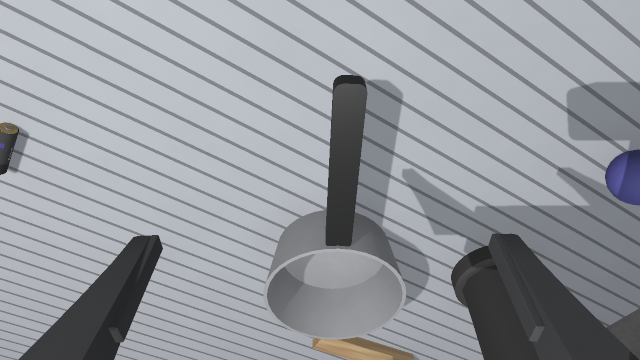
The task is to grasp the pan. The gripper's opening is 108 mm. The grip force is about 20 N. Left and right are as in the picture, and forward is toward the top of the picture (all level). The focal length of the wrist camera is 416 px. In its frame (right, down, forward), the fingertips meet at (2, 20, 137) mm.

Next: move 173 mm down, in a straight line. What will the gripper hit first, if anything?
Nothing

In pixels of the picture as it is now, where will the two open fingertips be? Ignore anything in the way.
(242, 55) and (405, 53)

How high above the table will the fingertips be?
35 mm

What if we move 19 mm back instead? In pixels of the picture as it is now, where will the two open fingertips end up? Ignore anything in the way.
(173, 279) and (476, 277)

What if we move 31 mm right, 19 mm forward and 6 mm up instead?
(245, 210) and (619, 208)

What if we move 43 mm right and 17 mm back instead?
(294, 276) and (600, 275)
